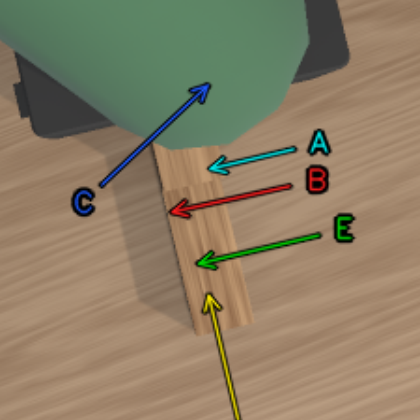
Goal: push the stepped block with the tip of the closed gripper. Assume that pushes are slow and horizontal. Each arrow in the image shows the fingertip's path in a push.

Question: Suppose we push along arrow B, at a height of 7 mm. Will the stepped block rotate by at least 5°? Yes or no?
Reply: Yes
